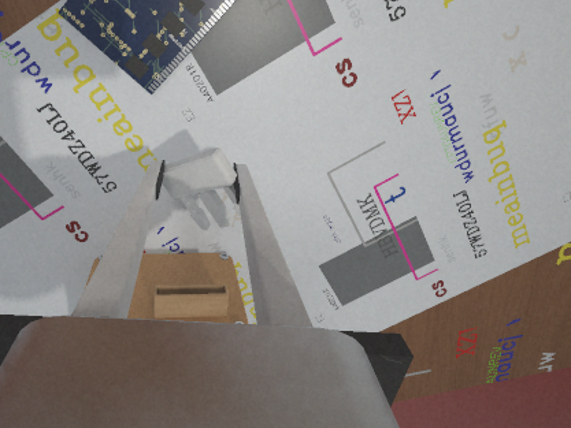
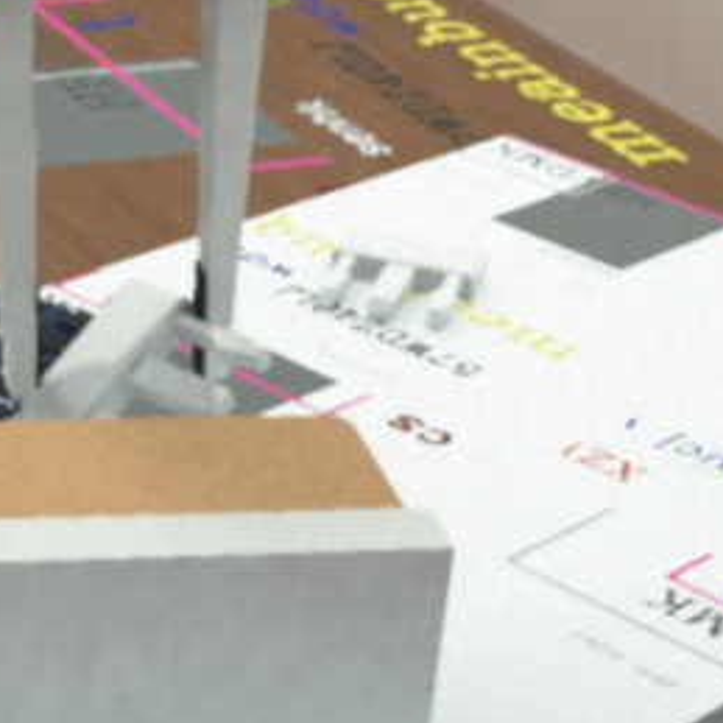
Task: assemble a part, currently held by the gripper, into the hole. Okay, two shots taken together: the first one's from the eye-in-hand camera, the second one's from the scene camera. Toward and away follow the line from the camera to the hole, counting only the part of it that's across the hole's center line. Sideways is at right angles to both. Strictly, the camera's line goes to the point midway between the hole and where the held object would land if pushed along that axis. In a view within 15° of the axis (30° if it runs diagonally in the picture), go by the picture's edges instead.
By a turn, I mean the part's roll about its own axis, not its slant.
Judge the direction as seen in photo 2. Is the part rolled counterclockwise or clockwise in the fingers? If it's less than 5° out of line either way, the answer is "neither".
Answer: Counterclockwise
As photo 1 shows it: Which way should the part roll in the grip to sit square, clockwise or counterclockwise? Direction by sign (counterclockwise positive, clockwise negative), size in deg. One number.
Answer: 29
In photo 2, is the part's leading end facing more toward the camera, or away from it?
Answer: Toward
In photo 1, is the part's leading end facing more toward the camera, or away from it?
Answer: Away
